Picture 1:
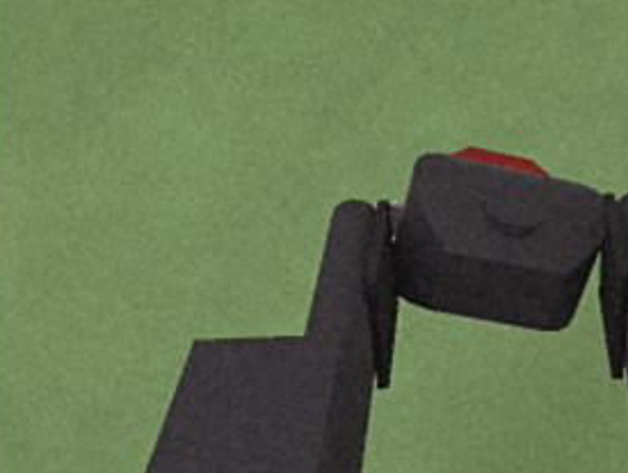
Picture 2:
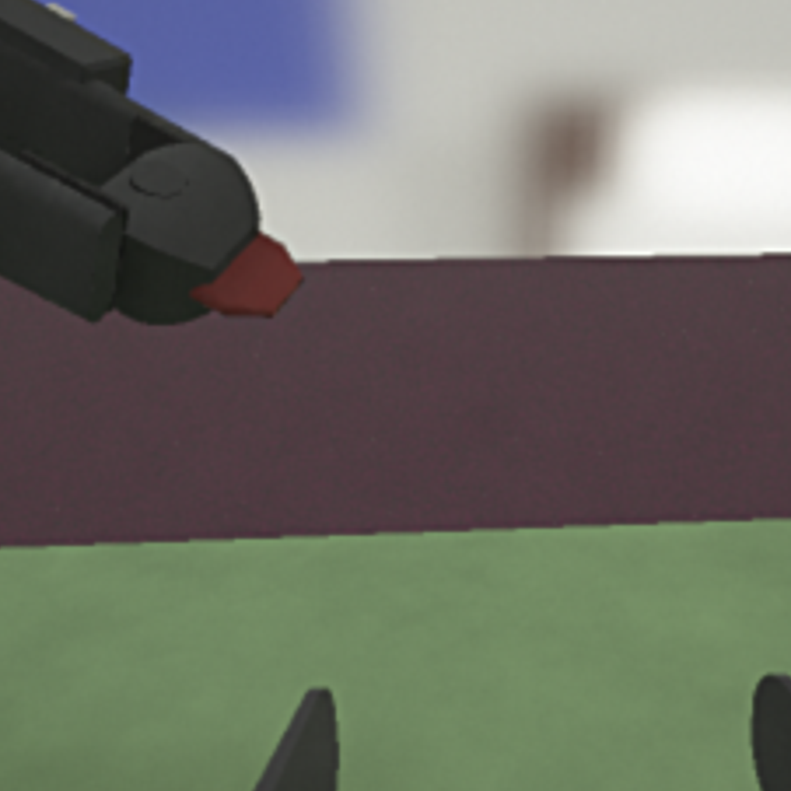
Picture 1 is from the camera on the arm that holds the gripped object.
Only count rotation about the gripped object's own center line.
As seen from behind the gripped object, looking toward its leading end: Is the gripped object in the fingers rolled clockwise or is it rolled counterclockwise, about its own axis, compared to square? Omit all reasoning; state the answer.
Clockwise
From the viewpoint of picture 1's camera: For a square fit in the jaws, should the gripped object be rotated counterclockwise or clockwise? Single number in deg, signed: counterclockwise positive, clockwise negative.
15
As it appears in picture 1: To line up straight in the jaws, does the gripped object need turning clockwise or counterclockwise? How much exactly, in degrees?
Counterclockwise, 15°
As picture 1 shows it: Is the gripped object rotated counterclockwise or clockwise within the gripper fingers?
Clockwise
